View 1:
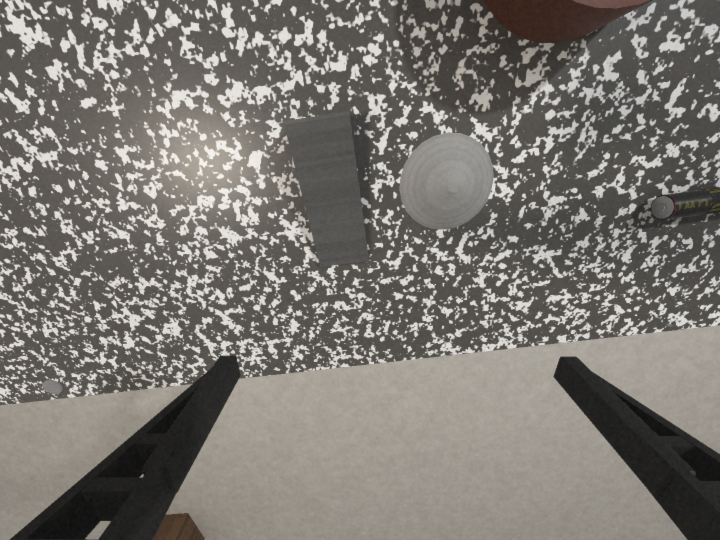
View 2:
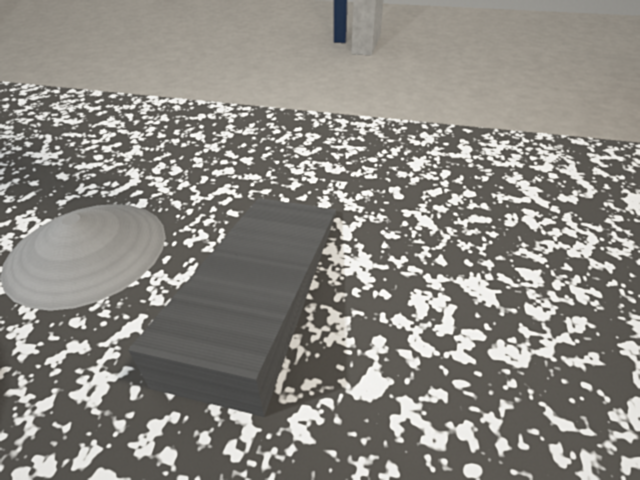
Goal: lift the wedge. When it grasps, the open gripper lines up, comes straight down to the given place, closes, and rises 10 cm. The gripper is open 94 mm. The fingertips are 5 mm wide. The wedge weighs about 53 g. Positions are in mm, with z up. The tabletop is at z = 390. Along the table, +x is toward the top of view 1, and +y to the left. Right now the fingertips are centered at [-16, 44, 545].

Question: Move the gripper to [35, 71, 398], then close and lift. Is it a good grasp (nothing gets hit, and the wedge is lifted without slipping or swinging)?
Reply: Yes.

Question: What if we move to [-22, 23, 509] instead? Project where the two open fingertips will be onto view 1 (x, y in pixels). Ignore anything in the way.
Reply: [323, 315] and [546, 315]
